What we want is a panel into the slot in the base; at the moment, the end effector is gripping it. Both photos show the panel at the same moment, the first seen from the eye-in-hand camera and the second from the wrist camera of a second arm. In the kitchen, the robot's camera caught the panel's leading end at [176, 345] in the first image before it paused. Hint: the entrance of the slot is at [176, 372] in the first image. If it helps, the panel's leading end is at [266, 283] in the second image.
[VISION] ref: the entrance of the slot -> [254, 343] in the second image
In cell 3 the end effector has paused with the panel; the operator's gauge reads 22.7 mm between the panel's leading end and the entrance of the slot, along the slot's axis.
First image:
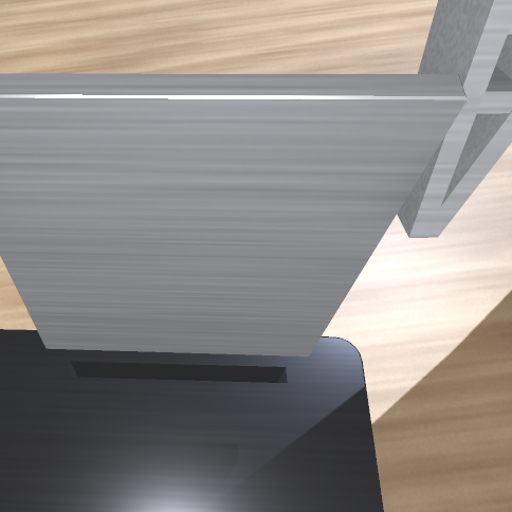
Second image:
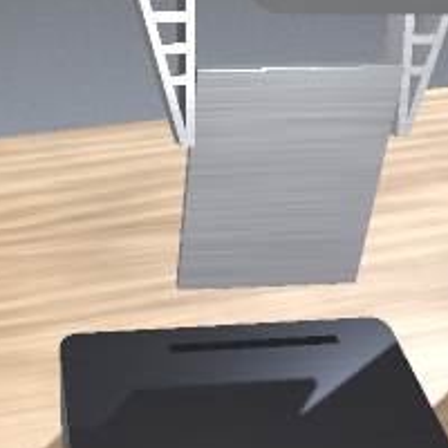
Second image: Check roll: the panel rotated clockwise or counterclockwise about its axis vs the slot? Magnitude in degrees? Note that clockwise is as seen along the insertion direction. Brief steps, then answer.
Across its bottom, its midline runs from [177, 287] to [353, 280]
Matched to the slot, that would run from [177, 287] to [353, 280]
So it's rolled about 0°
=> 0°

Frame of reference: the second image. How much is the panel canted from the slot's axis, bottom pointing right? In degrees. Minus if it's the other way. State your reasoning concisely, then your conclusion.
Bottom at [266, 283]
50 mm back along its center line: [294, 106]
If it were straight, that would be at [293, 110]
The difference has a component of 0.1 px right
At about 4.4 px/mm, that's 0.1 / 4.4 = 0.0 mm
Its rear end leans asin(0.0 / 50) = 0° that way
=> 0

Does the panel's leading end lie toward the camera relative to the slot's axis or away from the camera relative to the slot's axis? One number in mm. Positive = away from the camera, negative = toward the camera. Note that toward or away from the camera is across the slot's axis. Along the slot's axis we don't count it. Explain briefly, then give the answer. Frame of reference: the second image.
The second image: bottom at [266, 283], slot at [254, 343]
The first image: bottom at [176, 345], slot at [176, 372]
Let g be the gap along the axis, d the offset away from the second image's camera, and s the offset to the right in the second image
s ≈ 0.6 mm
In the second image it looks 16.1 mm out along the axis: 0.77 g + 0.64 d = 16.1
In the first image it looks 4.9 mm out along the axis: 0.3 g + 0.9 d - 0.31 s = 4.9
Solving: g = 22.4 mm, d = -1.8 mm
=> -1.8

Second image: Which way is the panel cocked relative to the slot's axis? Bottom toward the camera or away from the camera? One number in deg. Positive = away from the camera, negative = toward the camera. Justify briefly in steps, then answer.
If it were straight, the panel would be seen about 54° from end-on
It's seen about 56° from end-on
Its rear end leans 56 - 54 = 2° away from the camera, so its bottom points toward the camera
=> -2
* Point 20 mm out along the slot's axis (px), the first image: [176, 339]
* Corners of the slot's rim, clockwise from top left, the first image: [69, 361], [285, 367], [287, 383], [68, 376]
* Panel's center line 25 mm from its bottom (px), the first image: [178, 278]
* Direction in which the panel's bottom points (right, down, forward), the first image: [0.04, 0.49, 0.87]
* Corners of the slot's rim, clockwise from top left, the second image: [168, 344], [336, 334], [339, 343], [170, 352]
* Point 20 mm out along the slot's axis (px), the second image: [263, 287]
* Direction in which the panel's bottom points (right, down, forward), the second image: [-0.02, 0.79, 0.62]
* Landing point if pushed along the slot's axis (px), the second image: [255, 348]
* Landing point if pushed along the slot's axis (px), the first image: [175, 381]
